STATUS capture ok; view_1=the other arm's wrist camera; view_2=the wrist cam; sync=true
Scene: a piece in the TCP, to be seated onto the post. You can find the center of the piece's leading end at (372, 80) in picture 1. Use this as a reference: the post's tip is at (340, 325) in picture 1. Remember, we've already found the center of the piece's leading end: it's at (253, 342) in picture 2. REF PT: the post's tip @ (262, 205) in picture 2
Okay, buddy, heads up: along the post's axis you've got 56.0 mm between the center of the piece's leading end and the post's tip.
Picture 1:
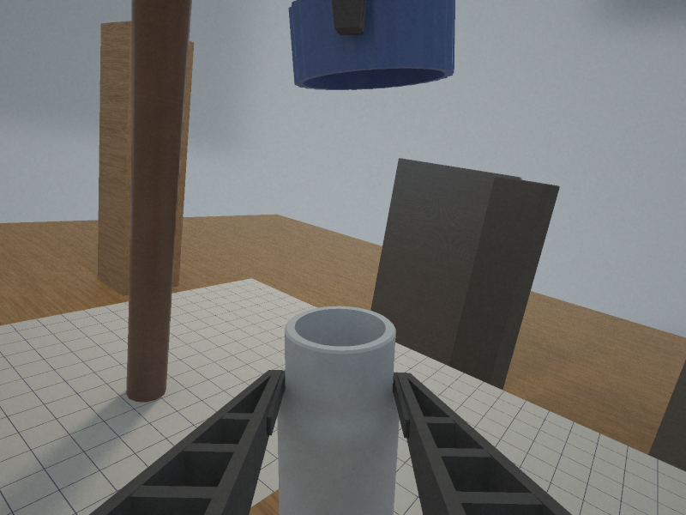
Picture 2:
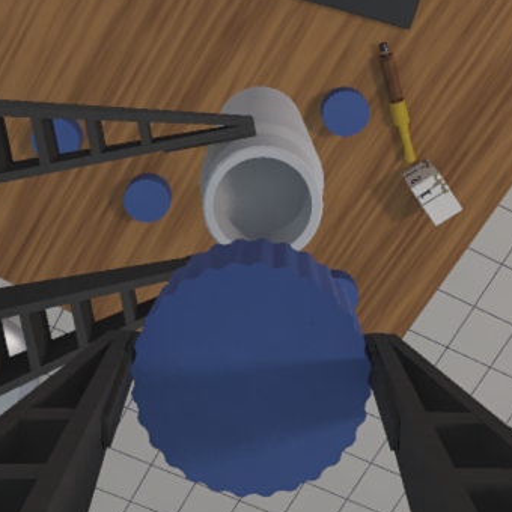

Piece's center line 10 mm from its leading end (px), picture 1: (371, 26)
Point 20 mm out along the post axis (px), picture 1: (341, 246)
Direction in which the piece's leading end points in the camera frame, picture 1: [0.05, 0.96, 0.27]
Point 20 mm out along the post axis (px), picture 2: (263, 232)
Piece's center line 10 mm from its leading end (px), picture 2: (251, 370)
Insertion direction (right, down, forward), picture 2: [0.00, -0.13, 0.99]
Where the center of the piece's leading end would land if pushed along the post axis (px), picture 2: (254, 231)
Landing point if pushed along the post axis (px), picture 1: (363, 331)

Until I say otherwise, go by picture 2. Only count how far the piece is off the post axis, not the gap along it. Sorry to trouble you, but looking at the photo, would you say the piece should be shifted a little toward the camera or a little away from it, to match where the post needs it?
toward

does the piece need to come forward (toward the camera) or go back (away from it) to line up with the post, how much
forward, 6.1 mm

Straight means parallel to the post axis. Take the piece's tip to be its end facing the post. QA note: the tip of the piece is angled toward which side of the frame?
Right

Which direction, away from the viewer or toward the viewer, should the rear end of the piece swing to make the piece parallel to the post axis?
Away

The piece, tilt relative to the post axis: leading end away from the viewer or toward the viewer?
Away
